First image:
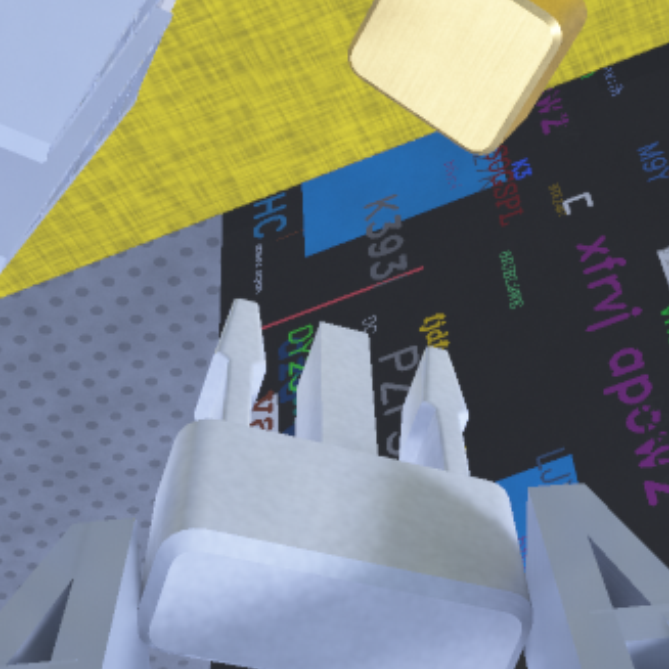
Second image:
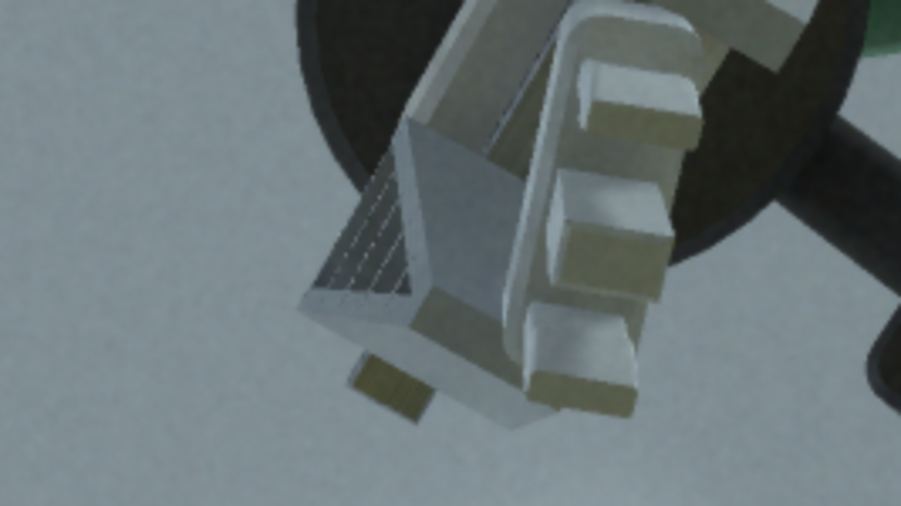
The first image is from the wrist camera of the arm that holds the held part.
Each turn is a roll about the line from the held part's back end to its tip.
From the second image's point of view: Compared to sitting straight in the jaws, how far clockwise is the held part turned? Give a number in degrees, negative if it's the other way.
-19

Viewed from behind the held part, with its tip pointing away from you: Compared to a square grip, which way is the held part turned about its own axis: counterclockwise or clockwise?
clockwise

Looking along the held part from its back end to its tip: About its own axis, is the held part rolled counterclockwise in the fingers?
no

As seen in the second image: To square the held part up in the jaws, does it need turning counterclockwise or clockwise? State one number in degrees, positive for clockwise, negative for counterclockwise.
19
